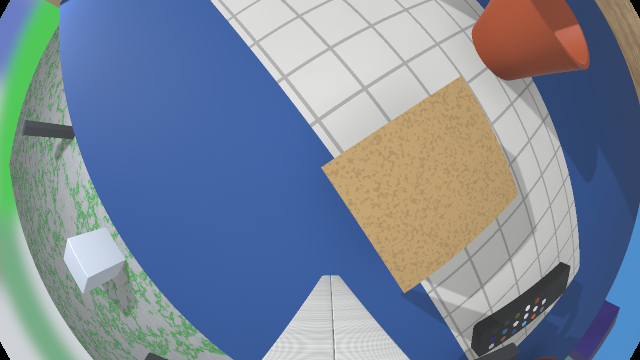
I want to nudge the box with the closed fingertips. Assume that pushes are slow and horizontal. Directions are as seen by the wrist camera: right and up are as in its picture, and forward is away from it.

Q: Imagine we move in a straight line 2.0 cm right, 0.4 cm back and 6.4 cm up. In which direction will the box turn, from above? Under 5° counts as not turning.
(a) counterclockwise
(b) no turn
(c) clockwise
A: c

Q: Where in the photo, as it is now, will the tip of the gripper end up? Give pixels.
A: (370, 159)
